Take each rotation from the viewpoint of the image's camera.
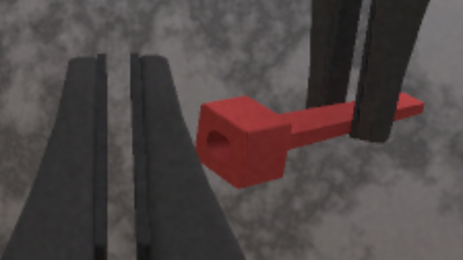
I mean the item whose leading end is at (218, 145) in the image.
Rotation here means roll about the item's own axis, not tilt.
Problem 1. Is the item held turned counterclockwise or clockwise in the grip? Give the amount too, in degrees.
Clockwise, 15°
